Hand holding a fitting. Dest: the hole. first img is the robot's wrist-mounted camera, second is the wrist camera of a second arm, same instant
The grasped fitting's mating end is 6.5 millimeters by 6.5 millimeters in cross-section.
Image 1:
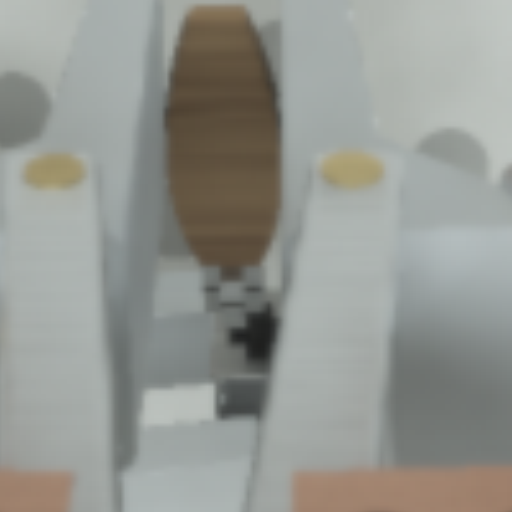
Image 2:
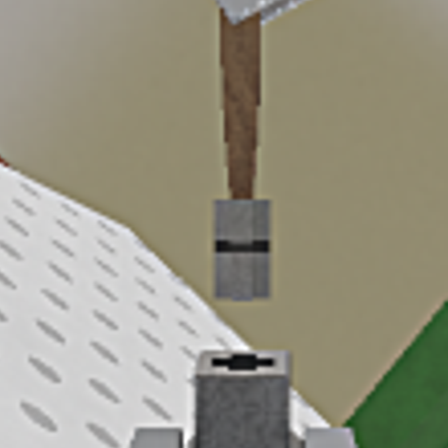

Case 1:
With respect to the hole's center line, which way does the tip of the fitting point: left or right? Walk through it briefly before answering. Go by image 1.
Tip at (234, 303)
50 mm back along its center line: (218, 54)
If it were straight, that would be at (136, 60)
The difference has a component of 78.6 px right
At about 11.09 px/mm, that's 78.6 / 11.09 = 7.1 mm
Its tail end leans asin(7.1 / 50) = 8° that way, so its tip points left
Answer: left
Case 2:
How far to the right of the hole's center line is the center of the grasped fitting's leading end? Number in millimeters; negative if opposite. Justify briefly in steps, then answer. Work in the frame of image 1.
Tip at (234, 303), hole at (258, 332)
Gap along the axis ≈ 7.9 mm
Pushed straight in, it lands at (246, 333)
Its miss has a component of 12.3 px left
Scale that way ≈ 8.65 px/mm
Offset = 12.3 / 8.65 = 1.4 mm
Answer: -1.4
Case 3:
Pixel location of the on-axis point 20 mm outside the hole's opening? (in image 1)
(227, 252)
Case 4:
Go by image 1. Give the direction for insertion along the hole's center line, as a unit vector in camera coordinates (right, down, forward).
[0.16, 0.60, 0.78]
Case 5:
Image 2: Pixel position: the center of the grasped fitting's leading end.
(243, 299)
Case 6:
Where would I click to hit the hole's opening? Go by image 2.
(243, 362)
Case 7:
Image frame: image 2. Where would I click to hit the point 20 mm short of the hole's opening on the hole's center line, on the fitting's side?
(241, 193)
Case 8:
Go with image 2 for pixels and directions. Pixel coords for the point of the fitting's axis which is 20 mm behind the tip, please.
(241, 125)
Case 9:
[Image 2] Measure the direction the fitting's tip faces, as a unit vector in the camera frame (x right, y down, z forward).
[0.01, 0.99, 0.15]
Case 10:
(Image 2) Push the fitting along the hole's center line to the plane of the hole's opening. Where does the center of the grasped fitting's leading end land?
(243, 365)
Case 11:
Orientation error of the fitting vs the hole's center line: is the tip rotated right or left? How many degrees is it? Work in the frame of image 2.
0°
